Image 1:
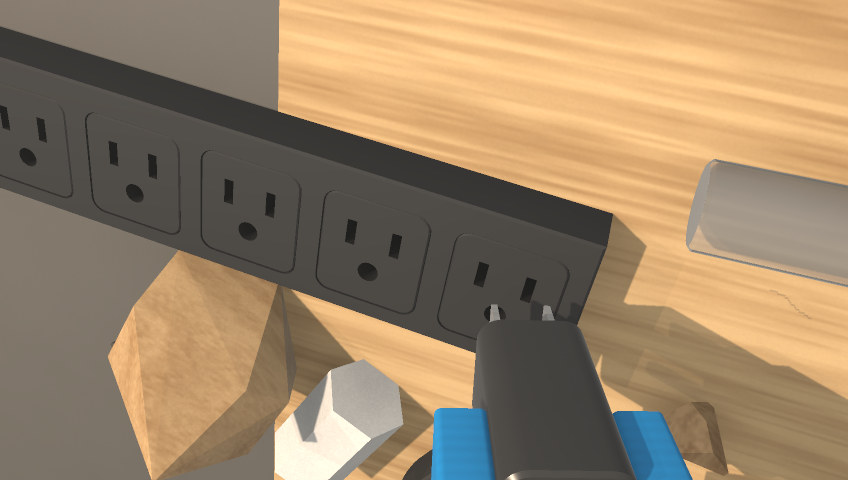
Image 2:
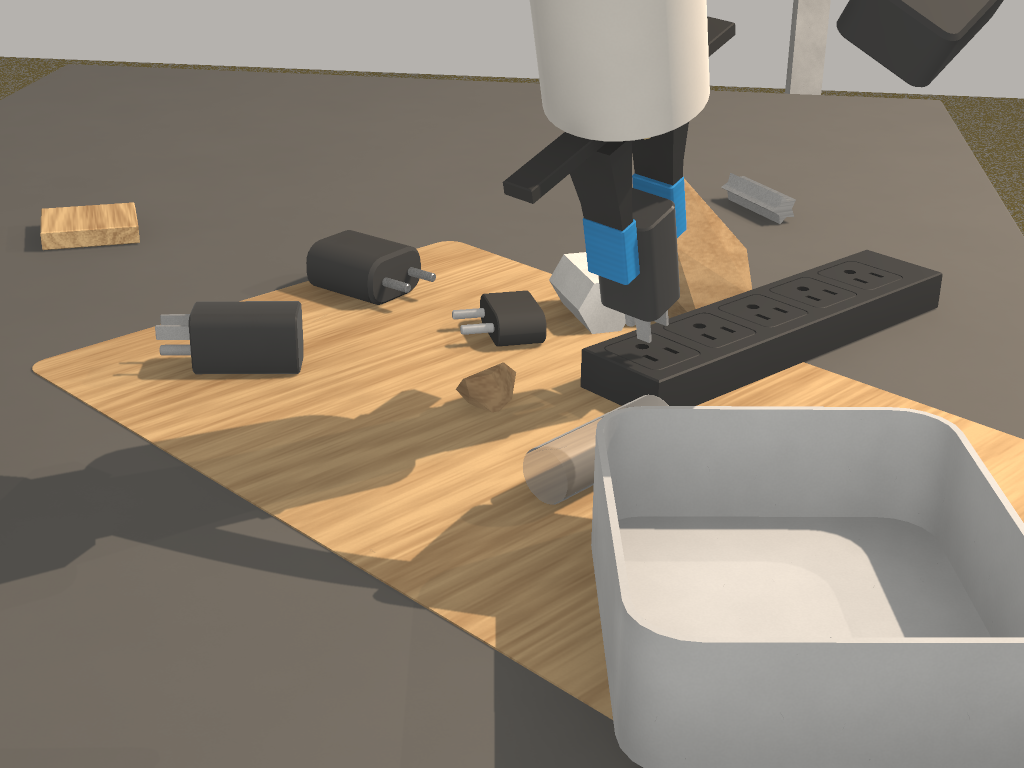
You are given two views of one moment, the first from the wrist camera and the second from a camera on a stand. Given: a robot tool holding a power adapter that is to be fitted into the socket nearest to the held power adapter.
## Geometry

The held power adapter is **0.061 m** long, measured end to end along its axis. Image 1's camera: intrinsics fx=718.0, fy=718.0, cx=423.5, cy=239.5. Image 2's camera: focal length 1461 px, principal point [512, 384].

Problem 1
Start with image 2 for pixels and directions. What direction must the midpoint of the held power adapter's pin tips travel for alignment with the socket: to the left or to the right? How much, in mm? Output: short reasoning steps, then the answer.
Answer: Leading end at [642, 328], socket at [652, 350]
Gap along the axis ≈ 12.4 mm
Pushed straight in, it lands at [641, 355]
Its miss has a component of 10.4 px to the left
Scale that way ≈ 2.37 px/mm
Offset = 10.4 / 2.37 = 4.4 mm
Answer: right, 4.4 mm

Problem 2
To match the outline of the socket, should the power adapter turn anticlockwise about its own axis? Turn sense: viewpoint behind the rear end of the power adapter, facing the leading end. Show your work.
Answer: Across its leading end, its midline runs from [626, 322] to [659, 334]
Matched to the socket, that would run from [628, 320] to [657, 336]
So it's rolled about 9° anticlockwise
Answer: no

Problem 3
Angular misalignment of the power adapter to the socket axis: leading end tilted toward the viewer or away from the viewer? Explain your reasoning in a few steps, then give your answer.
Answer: If it were straight, the power adapter would be seen about 68° from end-on
It's seen about 51° from end-on
Its rear end leans 68 - 51 = 17° toward the viewer, so its leading end points away from the viewer
Answer: away

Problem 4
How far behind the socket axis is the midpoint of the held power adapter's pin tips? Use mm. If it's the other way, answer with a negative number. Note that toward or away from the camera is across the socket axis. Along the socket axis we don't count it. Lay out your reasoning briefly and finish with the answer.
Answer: Image 2: leading end at [642, 328], socket at [652, 350]
Image 1: leading end at [517, 333], socket at [500, 297]
Let g be the gap along the axis, d the offset away from image 2's camera, and s the offset to the right in image 2
s ≈ -4.4 mm
In image 2 it looks 9.2 mm out along the axis: 0.92 g + 0.39 d = 9.2
In image 1 it looks 7.0 mm across the axis (right is positive): -0.69 d - 0.72 s = 7.0
Solving: g = 12.4 mm, d = -5.6 mm
Answer: -5.6
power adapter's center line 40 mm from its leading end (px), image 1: [543, 447]
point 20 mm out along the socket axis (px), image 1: [482, 343]
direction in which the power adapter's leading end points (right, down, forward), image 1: [-0.01, -0.44, 0.90]
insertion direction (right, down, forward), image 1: [0.30, -0.48, 0.82]
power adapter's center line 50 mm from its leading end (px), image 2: [635, 230]
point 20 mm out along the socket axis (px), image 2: [654, 306]
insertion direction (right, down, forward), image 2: [-0.01, 0.91, 0.41]
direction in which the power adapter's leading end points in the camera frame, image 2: [0.12, 0.75, 0.65]
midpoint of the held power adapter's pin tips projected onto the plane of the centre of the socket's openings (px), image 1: [526, 305]

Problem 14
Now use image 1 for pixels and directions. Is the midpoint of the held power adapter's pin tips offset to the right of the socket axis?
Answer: yes

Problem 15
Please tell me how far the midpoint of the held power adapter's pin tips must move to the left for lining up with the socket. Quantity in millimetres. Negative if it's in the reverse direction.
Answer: 7.1
